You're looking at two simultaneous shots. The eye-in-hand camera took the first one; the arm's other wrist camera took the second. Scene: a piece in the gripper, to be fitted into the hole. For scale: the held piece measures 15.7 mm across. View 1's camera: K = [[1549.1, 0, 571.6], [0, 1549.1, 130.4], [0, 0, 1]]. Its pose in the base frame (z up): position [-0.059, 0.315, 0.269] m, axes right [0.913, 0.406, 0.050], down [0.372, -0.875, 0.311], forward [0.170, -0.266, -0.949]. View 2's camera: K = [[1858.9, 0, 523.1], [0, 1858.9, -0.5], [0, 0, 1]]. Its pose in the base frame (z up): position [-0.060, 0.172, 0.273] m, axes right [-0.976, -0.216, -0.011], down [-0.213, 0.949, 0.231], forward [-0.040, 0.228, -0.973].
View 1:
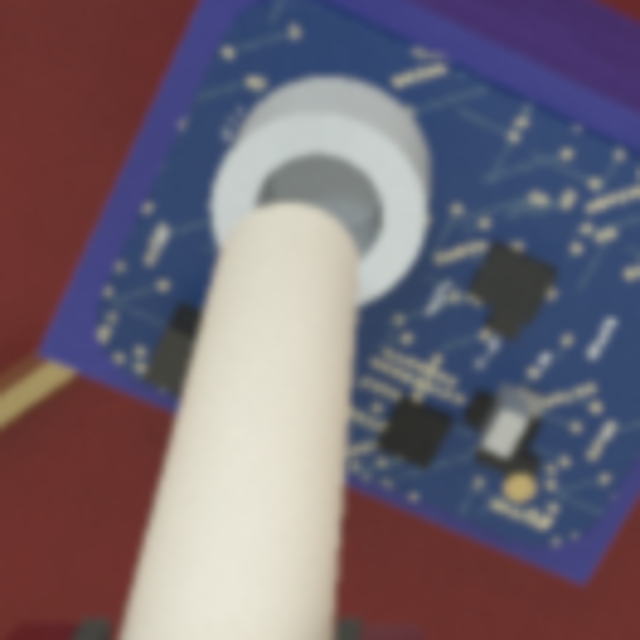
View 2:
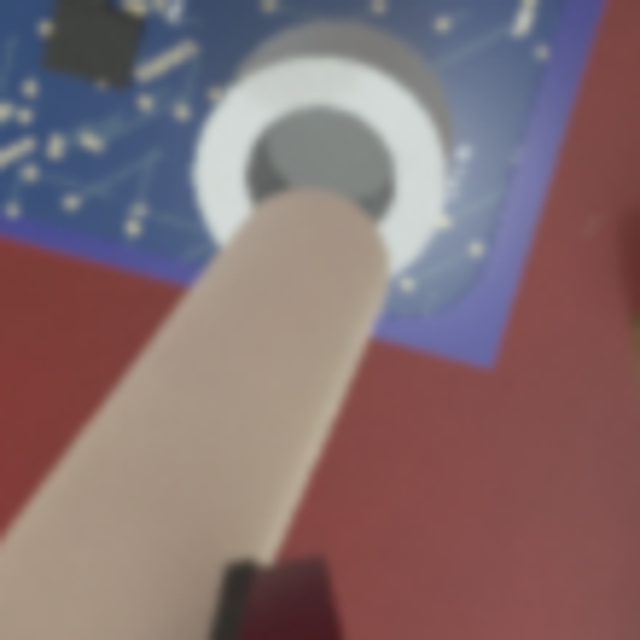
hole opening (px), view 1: [319, 214]
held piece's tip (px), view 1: [289, 265]
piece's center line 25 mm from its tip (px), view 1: [270, 382]
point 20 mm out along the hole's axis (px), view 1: [300, 277]
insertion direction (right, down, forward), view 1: [-0.05, -0.31, 0.95]
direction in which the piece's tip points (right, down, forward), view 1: [-0.09, -0.38, 0.92]
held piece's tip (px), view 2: [309, 267]
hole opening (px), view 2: [321, 178]
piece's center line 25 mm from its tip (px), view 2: [255, 360]
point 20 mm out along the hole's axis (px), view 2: [296, 245]
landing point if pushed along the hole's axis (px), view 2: [333, 193]
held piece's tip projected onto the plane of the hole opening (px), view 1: [310, 199]
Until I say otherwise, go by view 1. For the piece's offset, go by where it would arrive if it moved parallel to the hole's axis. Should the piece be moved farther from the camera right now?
Yes
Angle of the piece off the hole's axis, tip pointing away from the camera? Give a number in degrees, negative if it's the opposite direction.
-3
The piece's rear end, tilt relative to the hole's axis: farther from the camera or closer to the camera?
farther
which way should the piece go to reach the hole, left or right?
right
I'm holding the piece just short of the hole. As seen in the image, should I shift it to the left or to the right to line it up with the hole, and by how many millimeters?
To the right, 2 mm
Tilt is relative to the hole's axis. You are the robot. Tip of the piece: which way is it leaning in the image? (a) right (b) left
b
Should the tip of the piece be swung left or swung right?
It should be swung right.
